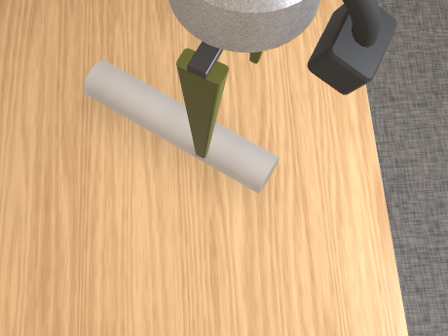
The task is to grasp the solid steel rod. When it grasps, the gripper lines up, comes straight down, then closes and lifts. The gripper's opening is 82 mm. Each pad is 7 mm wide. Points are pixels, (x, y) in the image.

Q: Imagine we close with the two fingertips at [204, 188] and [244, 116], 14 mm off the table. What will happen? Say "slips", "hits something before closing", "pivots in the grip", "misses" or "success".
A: pivots in the grip
